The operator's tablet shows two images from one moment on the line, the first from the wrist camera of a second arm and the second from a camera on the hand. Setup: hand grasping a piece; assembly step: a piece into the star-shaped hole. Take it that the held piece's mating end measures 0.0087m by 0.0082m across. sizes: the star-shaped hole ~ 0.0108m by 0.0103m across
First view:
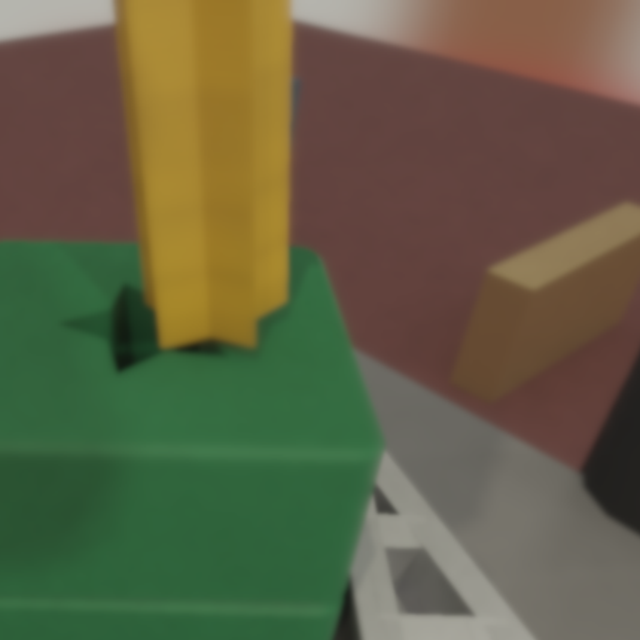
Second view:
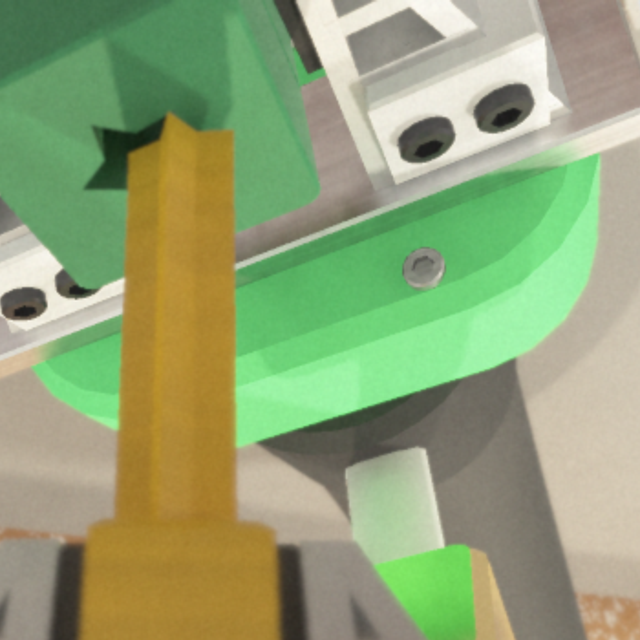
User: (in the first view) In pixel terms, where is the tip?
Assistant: (213, 320)
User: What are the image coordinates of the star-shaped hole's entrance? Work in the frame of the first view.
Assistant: (149, 325)
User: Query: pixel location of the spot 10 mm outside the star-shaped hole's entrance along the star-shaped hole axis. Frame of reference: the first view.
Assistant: (153, 162)
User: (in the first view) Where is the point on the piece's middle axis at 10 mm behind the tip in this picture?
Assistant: (205, 155)
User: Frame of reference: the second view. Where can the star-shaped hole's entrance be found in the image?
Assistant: (141, 163)
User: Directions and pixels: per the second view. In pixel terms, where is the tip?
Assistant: (185, 150)
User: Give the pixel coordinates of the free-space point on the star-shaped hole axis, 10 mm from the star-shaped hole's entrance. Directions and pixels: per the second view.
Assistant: (151, 257)
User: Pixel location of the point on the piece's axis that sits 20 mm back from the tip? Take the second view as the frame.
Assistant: (182, 362)
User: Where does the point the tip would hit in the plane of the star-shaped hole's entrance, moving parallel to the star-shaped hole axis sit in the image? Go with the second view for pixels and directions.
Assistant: (185, 145)
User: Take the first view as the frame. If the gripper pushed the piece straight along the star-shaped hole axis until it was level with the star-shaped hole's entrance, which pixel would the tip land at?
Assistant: (212, 327)
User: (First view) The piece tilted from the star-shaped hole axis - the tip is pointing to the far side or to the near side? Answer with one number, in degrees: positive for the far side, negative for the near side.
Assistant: +1
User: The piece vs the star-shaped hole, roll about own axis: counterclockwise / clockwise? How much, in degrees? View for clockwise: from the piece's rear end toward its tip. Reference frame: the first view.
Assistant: 26 degrees clockwise
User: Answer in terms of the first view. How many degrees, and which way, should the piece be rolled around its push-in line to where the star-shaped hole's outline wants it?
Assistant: 26° counterclockwise.
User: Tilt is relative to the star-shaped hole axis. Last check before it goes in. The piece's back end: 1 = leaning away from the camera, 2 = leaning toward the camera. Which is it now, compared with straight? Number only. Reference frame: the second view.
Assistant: 1
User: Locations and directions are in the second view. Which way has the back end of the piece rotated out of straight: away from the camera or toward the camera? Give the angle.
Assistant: Away from the camera, 3°
